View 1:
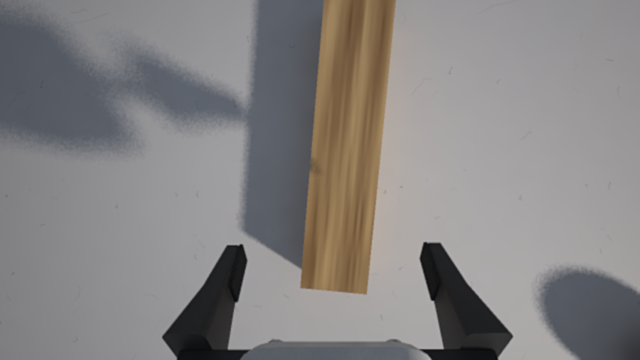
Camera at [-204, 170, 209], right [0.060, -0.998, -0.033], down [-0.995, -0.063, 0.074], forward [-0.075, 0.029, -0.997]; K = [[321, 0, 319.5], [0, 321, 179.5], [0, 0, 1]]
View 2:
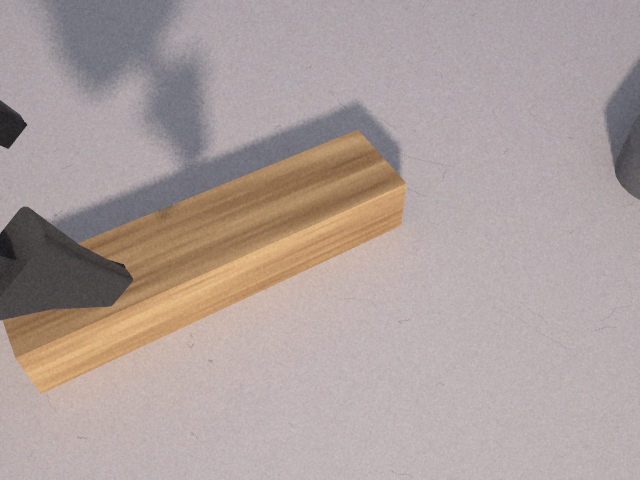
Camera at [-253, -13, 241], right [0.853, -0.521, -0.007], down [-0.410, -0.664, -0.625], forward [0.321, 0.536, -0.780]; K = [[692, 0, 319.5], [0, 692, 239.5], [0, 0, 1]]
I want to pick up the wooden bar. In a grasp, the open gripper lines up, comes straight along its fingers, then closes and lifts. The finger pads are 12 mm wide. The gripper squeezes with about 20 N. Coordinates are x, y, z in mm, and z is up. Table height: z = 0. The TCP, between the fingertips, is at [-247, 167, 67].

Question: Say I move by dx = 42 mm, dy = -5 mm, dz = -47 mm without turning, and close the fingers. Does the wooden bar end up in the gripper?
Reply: Yes
